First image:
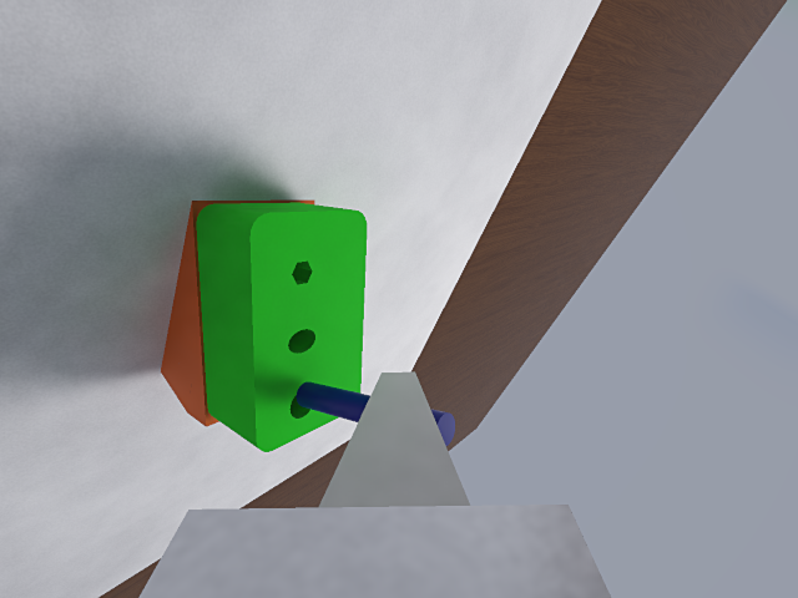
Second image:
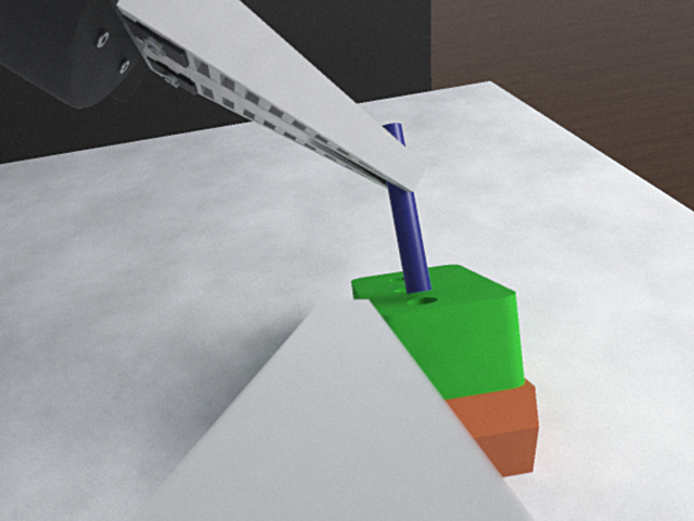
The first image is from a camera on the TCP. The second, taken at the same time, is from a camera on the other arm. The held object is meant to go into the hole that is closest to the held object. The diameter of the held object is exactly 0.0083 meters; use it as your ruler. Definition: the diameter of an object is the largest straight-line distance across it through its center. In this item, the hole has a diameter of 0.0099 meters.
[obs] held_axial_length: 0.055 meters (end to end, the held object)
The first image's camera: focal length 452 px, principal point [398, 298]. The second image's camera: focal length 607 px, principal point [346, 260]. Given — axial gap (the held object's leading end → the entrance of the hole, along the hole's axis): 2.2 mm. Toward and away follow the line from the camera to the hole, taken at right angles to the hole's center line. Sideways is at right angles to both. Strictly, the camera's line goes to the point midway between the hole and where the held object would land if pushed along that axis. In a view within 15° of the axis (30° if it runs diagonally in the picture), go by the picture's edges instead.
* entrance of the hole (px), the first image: [302, 404]
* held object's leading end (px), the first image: [306, 394]
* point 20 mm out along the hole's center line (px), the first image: [344, 427]
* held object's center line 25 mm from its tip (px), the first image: [360, 407]
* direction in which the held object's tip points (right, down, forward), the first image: [-0.75, -0.02, 0.66]
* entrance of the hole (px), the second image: [422, 301]
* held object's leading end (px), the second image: [419, 292]
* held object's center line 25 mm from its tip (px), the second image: [405, 216]
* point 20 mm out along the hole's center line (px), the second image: [414, 239]
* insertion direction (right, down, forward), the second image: [0.13, 0.98, 0.13]
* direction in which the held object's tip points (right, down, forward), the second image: [0.17, 0.98, -0.07]
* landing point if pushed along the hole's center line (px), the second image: [420, 298]
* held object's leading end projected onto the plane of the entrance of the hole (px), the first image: [302, 392]

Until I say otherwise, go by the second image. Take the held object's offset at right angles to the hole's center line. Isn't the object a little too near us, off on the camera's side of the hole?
No

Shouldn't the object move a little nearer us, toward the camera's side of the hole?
Yes

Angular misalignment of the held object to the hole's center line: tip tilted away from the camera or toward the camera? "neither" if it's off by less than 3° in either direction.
toward

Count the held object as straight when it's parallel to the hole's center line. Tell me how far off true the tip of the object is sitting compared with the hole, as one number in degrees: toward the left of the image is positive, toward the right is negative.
-3°

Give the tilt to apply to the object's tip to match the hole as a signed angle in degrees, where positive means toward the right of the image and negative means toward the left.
-3°

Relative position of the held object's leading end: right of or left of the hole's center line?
left

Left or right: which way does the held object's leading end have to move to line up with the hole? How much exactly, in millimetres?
0.7 mm right

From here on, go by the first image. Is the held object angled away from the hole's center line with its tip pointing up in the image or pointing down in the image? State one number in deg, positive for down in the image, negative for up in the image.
8

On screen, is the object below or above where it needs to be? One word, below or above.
above
